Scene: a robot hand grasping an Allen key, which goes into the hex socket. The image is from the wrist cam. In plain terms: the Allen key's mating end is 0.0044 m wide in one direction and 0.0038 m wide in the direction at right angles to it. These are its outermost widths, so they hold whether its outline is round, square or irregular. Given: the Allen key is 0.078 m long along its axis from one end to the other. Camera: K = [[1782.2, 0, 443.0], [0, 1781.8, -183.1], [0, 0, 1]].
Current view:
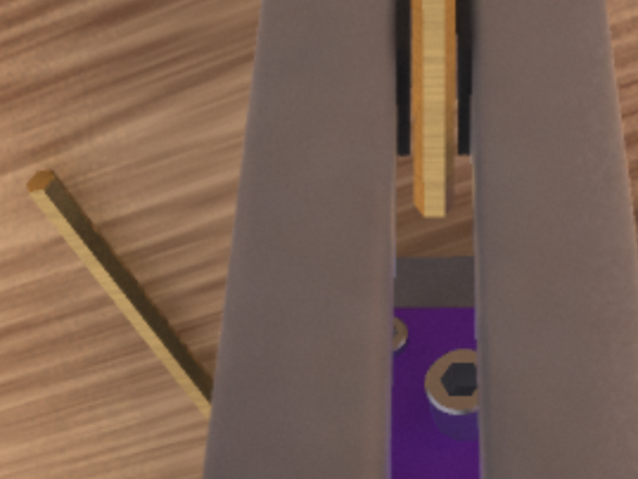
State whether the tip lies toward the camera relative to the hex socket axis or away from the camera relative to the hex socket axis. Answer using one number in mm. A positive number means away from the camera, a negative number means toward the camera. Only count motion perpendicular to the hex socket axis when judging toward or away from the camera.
1.8

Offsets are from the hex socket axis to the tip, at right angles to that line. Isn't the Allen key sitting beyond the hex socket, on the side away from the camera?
Yes

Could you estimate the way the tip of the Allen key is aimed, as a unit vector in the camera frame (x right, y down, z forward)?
[0.00, 0.83, 0.55]

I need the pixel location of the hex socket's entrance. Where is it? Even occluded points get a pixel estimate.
[461, 379]

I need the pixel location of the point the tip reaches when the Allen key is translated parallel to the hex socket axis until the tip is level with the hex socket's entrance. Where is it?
[468, 364]

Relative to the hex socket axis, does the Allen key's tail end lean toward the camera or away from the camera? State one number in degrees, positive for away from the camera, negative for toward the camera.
5

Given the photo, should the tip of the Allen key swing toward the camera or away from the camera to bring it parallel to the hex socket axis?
away

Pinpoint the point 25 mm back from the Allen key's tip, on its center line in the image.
[433, 31]

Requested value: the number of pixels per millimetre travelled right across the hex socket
8.3

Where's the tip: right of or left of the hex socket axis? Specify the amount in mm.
right, 1.2 mm

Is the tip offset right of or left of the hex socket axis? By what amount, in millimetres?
right, 1.2 mm

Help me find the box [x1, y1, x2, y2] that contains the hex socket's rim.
[440, 362, 482, 396]

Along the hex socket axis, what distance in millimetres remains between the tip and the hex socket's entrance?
31.1 mm

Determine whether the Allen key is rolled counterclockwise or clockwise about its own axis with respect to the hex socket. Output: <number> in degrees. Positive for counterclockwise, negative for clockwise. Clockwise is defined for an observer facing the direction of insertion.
5

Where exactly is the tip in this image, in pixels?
[434, 205]

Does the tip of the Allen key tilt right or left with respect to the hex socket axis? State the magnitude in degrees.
left, 9 degrees

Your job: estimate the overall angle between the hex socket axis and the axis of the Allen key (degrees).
10 degrees
